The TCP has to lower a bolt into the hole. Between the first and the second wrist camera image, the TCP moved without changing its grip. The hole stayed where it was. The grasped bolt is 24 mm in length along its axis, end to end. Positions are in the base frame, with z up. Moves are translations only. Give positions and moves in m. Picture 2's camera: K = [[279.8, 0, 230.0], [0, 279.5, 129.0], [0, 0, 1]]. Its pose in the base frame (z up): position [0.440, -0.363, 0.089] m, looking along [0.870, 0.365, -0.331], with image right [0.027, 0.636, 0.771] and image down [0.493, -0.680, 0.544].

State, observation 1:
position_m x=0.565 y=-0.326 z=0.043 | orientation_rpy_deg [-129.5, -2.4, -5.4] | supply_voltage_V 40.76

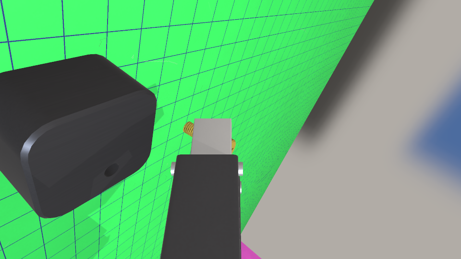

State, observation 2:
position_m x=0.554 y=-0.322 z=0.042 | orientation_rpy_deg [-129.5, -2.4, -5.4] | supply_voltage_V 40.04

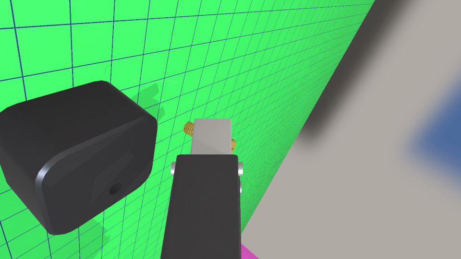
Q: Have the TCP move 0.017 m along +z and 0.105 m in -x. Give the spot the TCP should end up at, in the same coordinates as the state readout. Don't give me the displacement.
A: x=0.449 y=-0.322 z=0.059
